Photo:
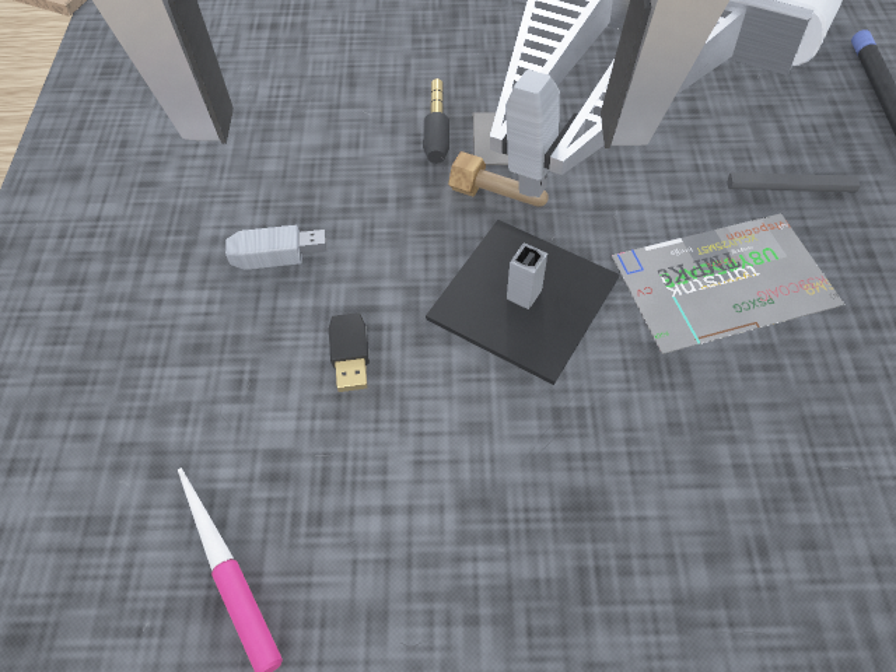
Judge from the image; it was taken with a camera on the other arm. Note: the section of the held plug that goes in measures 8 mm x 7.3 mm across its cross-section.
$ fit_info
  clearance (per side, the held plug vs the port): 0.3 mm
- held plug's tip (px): [533, 189]
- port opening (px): [528, 257]
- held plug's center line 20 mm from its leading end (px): [533, 144]
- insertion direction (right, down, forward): [0.02, 0.52, 0.85]
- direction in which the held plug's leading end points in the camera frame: [0.11, 0.57, 0.82]
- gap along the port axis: 45.3 mm
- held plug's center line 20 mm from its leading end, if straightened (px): [538, 146]
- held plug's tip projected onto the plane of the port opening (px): [524, 267]
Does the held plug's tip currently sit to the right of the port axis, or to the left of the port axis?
left
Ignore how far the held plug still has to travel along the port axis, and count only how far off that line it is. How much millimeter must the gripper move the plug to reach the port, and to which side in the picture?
1.4 mm to the right
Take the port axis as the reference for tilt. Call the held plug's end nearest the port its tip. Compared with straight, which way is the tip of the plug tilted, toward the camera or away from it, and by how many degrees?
Toward the camera, 2.3°
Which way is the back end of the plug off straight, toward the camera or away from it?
Away from the camera, by 2.3°.
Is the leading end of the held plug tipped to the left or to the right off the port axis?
right
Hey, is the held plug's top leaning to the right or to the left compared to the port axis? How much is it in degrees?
left, 5.5°
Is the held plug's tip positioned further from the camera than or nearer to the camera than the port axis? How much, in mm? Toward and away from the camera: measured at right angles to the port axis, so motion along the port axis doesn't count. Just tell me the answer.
nearer, 5.5 mm
